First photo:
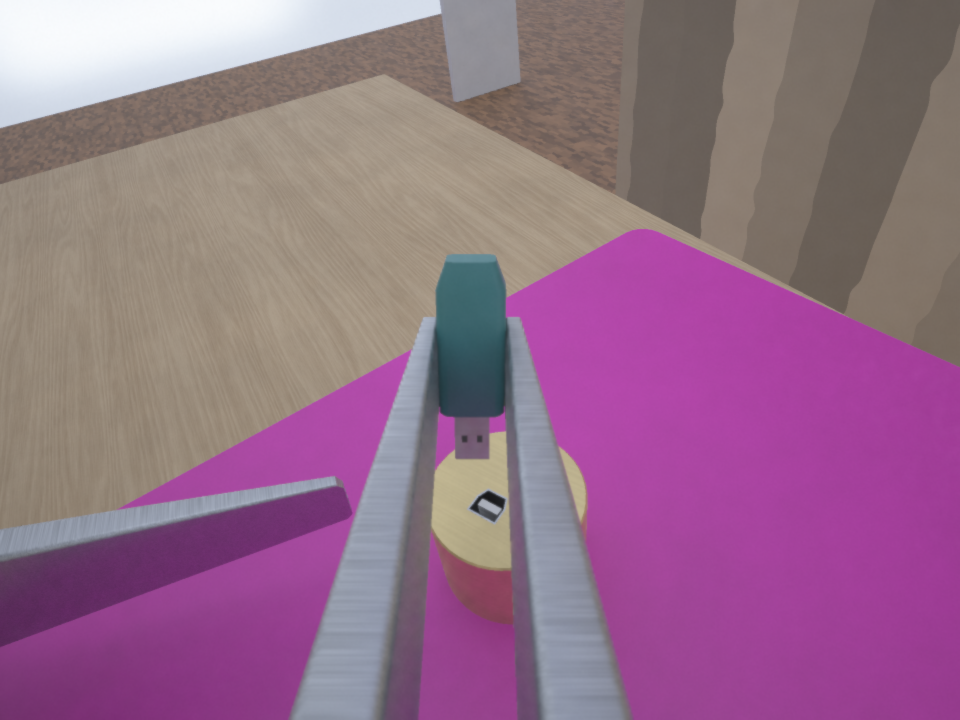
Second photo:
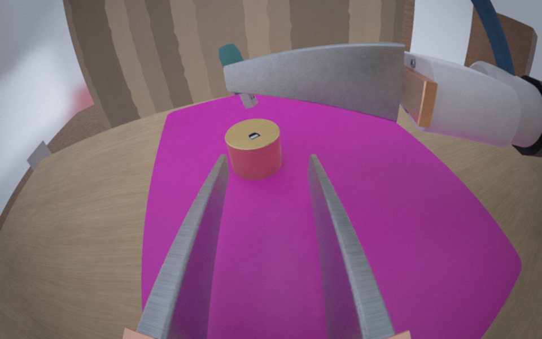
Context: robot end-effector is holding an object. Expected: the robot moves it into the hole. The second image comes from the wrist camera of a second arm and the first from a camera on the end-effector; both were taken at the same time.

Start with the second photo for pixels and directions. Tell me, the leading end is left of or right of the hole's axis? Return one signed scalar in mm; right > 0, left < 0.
+1.3
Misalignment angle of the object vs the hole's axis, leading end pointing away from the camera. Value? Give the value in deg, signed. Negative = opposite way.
-14.5
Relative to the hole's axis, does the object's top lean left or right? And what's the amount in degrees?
14.3° left
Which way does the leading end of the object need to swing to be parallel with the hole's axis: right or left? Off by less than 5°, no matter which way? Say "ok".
left
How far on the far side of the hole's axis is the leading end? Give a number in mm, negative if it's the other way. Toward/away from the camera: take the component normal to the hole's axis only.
-2.1
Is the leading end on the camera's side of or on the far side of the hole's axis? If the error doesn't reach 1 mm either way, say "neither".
camera's side
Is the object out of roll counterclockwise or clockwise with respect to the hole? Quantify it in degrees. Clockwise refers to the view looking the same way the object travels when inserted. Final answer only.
34.8° counterclockwise
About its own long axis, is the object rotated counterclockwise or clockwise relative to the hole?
counterclockwise
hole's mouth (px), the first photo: (489, 505)
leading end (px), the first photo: (472, 451)
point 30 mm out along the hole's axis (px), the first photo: (476, 434)
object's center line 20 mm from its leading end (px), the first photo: (472, 375)
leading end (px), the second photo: (251, 106)
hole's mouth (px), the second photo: (253, 135)
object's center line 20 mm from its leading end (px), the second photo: (240, 80)
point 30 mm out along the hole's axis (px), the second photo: (248, 100)
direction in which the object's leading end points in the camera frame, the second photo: [0.35, 0.81, 0.48]
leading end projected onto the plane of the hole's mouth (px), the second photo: (255, 136)
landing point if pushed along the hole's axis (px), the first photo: (484, 512)
